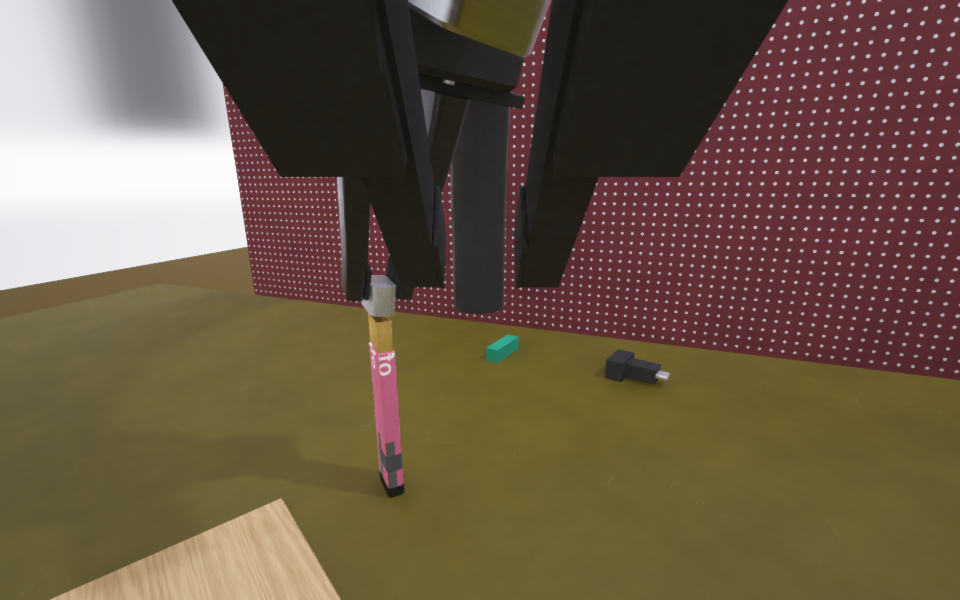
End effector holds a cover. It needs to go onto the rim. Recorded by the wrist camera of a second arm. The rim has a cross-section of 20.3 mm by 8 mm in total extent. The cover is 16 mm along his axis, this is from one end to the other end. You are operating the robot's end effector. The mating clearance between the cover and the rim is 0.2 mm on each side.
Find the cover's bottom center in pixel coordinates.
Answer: [377, 309]
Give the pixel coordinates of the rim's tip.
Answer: [379, 317]
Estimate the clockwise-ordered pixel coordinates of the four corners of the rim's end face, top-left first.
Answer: [367, 313], [381, 311], [391, 321], [376, 323]
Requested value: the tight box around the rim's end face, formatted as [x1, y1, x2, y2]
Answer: [367, 311, 391, 323]
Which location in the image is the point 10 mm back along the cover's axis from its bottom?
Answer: [378, 291]
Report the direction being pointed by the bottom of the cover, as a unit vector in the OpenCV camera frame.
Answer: [-0.12, 0.95, 0.28]
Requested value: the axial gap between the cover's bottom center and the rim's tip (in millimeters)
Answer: 4.0
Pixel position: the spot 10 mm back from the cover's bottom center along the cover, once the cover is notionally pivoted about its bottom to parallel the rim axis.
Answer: [376, 291]
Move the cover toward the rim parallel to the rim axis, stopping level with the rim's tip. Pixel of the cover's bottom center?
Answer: [378, 316]
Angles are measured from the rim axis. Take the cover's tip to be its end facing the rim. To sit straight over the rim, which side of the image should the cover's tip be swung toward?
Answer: Right
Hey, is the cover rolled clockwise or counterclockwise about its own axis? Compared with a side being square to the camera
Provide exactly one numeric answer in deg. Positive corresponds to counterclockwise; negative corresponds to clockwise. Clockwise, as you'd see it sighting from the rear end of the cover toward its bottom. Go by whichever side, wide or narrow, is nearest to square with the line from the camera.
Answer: 16
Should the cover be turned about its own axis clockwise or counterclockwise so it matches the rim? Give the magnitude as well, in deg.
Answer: 0°
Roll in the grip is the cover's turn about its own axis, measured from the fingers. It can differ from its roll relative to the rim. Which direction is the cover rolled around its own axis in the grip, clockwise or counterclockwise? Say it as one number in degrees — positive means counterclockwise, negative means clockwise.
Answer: 0
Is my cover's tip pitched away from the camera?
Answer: Yes.
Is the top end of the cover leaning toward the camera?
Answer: Yes
